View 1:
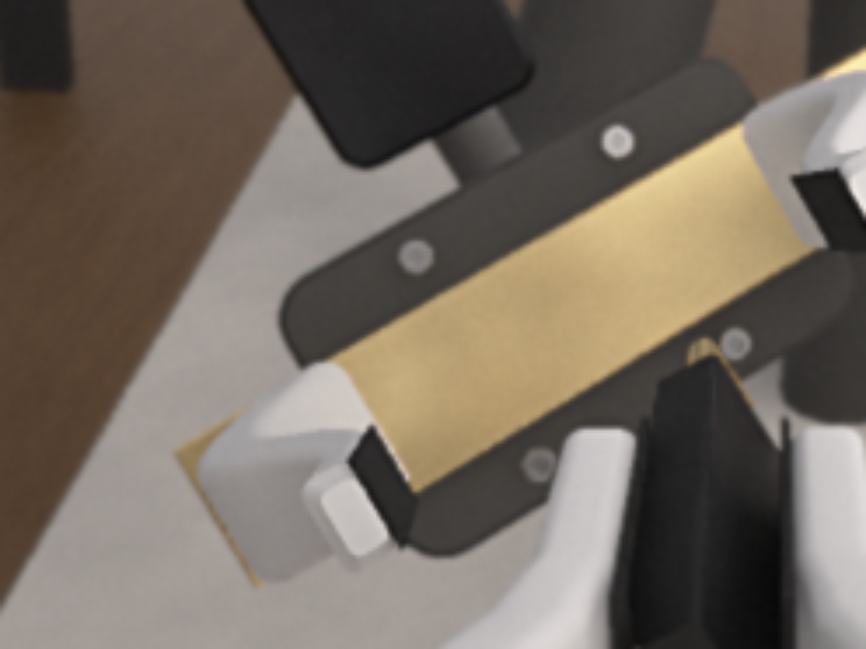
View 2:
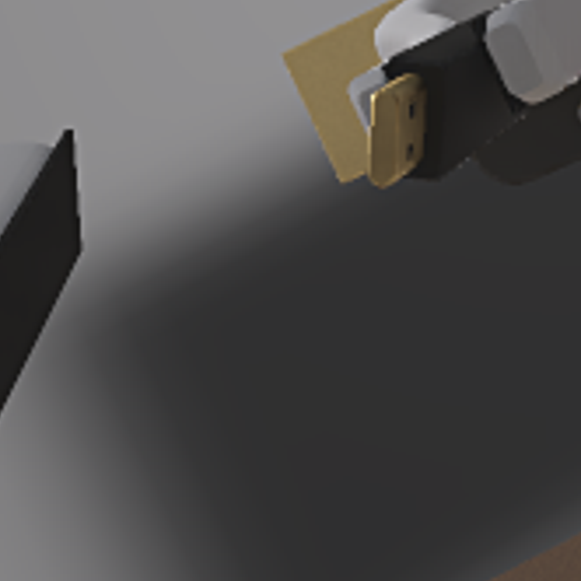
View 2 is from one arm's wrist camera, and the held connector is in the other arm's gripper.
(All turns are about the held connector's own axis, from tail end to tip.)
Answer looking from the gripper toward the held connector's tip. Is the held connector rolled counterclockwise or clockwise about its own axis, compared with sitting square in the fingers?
counterclockwise

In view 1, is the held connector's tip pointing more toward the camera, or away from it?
away

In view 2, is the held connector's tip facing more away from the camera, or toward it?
toward
